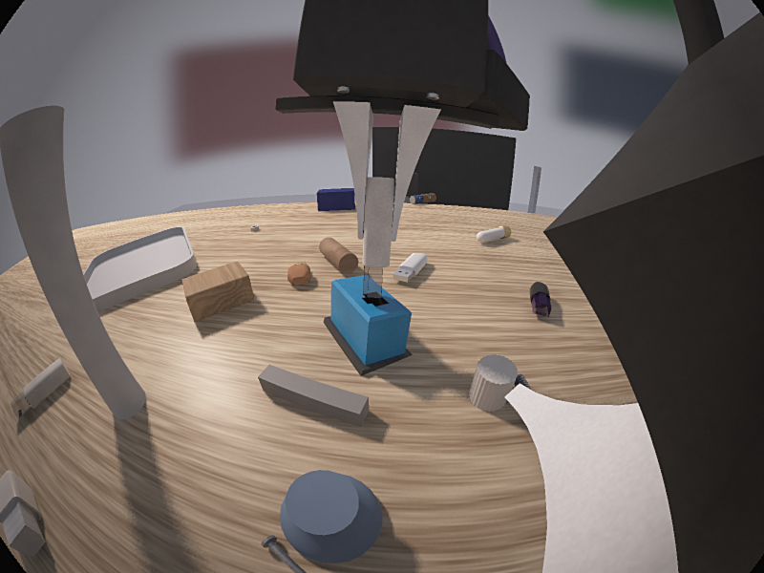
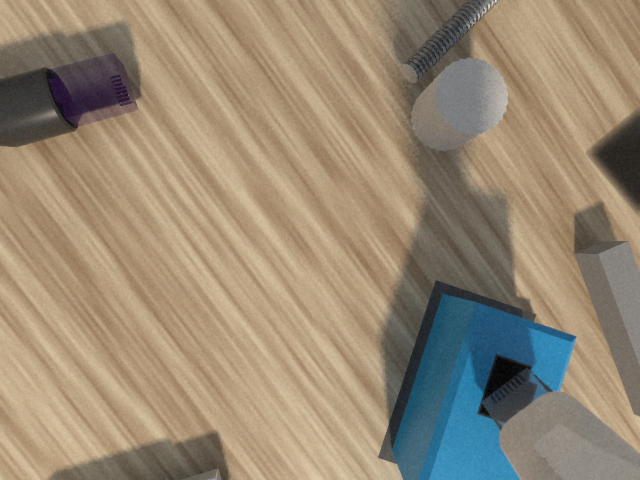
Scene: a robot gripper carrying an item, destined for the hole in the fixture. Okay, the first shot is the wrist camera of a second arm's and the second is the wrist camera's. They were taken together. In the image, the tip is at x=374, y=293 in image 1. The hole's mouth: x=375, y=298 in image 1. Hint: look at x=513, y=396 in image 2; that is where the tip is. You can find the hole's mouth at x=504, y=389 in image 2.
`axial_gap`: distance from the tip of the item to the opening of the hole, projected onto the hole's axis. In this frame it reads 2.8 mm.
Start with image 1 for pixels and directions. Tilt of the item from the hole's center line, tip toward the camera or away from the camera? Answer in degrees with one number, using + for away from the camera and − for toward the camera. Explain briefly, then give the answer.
If it were straight, the item would be seen about 63° from end-on
It's seen about 71° from end-on
Its back end leans 71 - 63 = 8° away from the camera, so its tip points toward the camera
=> -8
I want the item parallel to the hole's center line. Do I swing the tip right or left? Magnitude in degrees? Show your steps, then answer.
Tip at x=374, y=293
50 mm back along its center line: x=380, y=188
If it were straight, that would be at x=385, y=189
The difference has a component of 5.1 px left
At about 2.28 px/mm, that's 5.1 / 2.28 = 2.2 mm
Its back end leans asin(2.2 / 50) = 3° that way, so its tip points right
=> left, 3°
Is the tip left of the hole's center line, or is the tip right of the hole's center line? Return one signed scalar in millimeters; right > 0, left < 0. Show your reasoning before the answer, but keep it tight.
Tip at x=374, y=293, hole at x=375, y=298
Gap along the axis ≈ 2.8 mm
Pushed straight in, it lands at x=374, y=298
Its miss has a component of 1.6 px left
Scale that way ≈ 2.04 px/mm
Offset = 1.6 / 2.04 = 0.8 mm
=> -0.8
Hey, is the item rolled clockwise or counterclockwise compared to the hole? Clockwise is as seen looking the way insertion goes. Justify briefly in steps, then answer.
Across its tip, its midline runs from x=365, y=293 to x=383, y=294
Matched to the hole, that would run from x=366, y=294 to x=382, y=292
So it's rolled about 31° clockwise
=> clockwise
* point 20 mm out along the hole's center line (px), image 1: x=379, y=260
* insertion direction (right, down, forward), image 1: [-0.10, 0.90, 0.43]
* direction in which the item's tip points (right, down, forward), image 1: [-0.06, 0.95, 0.30]
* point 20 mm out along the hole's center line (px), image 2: x=557, y=425
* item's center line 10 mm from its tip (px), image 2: x=534, y=420
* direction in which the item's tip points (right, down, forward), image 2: [0.06, -0.08, 0.99]
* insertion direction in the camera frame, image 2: [-0.02, 0.04, 1.00]
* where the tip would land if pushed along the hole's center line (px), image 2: x=507, y=392
